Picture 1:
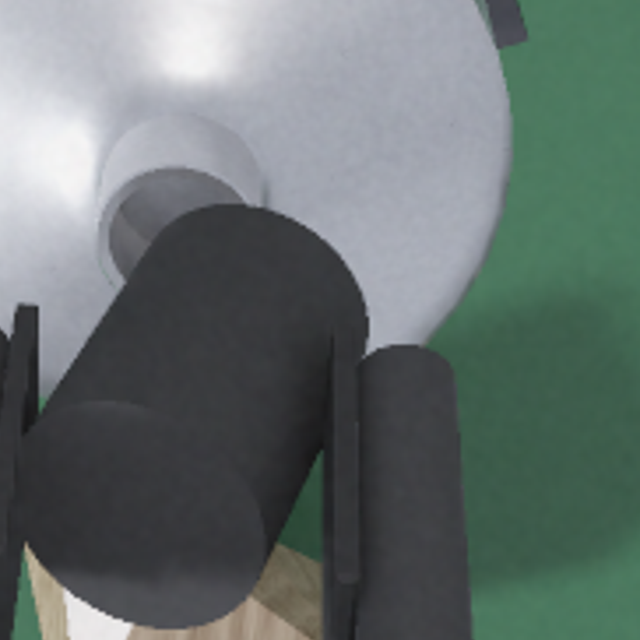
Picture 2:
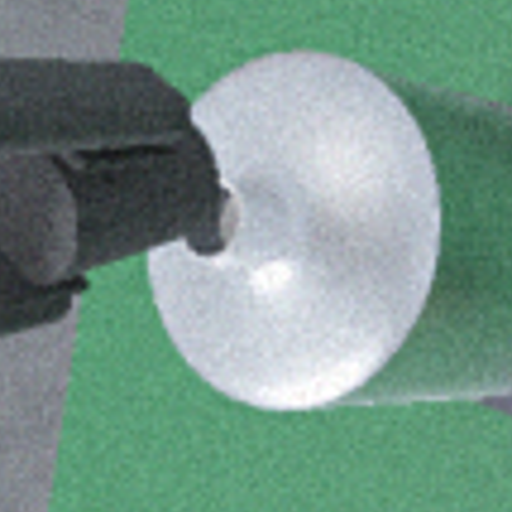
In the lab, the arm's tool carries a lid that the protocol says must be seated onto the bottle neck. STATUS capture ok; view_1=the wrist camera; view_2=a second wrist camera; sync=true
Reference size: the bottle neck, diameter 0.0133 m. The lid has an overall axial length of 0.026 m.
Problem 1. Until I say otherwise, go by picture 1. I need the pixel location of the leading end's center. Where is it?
(253, 307)
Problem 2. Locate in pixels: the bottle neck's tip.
(177, 241)
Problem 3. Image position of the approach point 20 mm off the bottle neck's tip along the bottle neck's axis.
(167, 361)
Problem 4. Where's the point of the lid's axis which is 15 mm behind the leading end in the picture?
(189, 420)
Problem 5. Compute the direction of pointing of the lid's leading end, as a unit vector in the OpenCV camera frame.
[0.39, -0.39, 0.84]
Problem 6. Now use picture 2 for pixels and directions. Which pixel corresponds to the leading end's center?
(173, 173)
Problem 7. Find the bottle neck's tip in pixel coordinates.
(208, 219)
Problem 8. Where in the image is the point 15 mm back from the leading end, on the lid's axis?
(94, 196)
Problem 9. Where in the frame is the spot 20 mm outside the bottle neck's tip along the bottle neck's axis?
(116, 207)
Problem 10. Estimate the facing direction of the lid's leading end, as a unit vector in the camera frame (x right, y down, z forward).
[0.72, -0.15, 0.68]
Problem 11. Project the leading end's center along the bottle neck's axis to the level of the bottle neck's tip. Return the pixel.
(227, 182)
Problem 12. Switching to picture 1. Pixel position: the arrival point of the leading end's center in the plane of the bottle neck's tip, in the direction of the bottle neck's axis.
(254, 236)
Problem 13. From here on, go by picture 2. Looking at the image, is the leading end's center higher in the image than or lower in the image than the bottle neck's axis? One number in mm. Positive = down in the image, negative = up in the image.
-5.6
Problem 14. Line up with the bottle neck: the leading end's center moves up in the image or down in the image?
Down
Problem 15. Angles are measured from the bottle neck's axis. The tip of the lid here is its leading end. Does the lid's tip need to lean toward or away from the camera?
It needs to lean away from the camera.
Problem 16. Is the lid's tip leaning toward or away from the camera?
It's leaning toward the camera.
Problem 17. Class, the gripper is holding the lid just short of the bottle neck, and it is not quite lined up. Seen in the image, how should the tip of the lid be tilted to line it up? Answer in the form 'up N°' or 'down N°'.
down 17.4°
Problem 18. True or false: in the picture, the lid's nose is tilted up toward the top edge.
True
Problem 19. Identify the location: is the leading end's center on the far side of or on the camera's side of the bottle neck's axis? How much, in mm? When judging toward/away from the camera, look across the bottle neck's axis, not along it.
2.4 mm to the camera's side
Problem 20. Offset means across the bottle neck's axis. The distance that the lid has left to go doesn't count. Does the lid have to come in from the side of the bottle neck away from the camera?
No
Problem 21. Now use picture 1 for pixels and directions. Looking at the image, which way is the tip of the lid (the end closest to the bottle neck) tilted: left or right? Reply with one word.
right
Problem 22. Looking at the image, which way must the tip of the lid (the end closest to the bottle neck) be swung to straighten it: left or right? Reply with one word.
left
